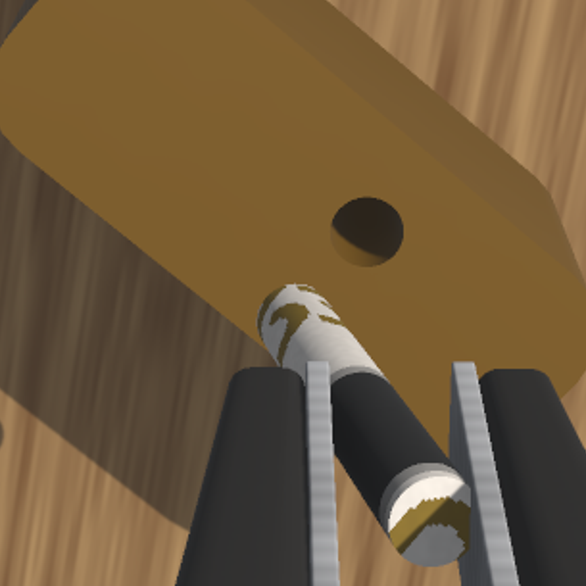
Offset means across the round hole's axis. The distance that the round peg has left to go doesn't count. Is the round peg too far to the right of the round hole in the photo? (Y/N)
N
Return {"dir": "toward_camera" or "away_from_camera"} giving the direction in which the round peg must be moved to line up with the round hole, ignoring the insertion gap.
{"dir": "toward_camera"}
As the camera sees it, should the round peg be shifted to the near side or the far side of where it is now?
the near side
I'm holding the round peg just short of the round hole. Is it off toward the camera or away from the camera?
It's off away from the camera.
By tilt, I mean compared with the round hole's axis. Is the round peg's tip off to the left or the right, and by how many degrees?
The left, 12°
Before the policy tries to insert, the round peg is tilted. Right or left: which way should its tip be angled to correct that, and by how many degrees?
Right, 12 degrees
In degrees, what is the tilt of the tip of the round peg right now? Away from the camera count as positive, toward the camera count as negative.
+2°
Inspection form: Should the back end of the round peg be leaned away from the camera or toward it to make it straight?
The back end should be leaned 2° away from the camera.
